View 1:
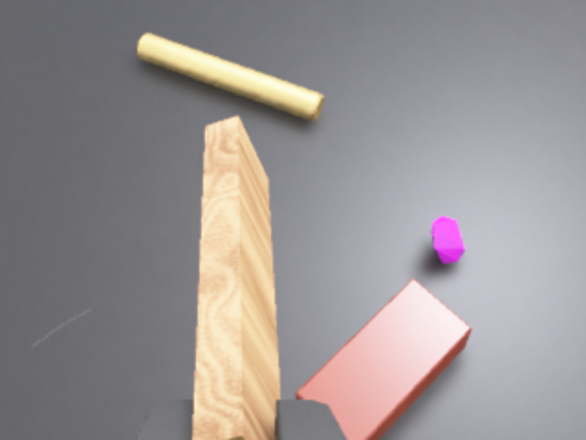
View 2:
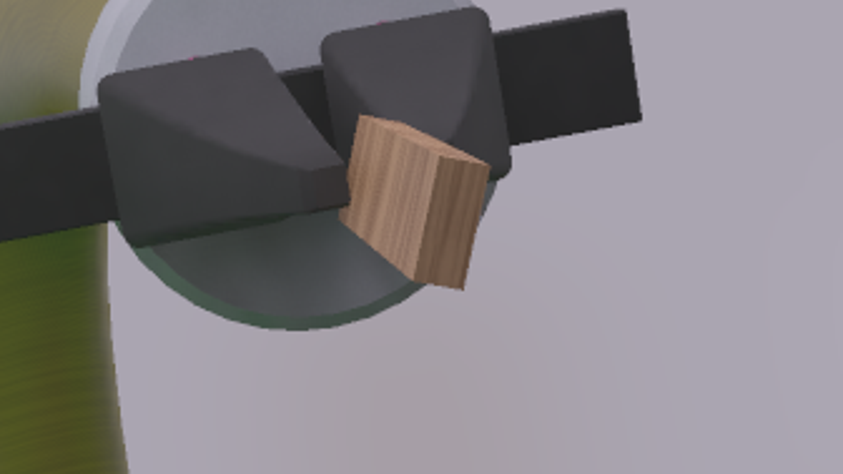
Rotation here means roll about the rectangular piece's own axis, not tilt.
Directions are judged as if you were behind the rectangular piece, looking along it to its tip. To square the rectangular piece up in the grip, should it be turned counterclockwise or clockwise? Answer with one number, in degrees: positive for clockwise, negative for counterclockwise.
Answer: +21

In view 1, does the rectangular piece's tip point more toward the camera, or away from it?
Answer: away
